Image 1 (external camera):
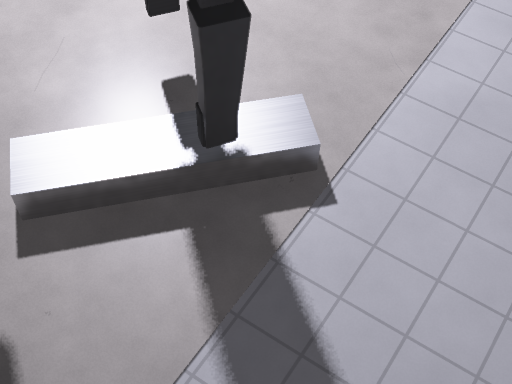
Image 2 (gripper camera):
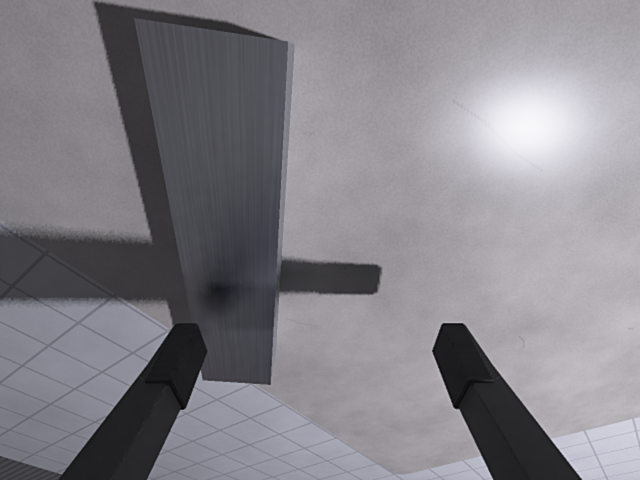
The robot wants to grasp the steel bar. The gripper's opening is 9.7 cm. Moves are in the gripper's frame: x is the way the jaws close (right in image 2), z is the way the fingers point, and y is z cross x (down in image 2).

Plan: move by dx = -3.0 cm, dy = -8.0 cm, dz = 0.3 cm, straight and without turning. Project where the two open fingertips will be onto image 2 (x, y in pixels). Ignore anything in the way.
[23, 136] and [386, 135]

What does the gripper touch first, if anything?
Nothing
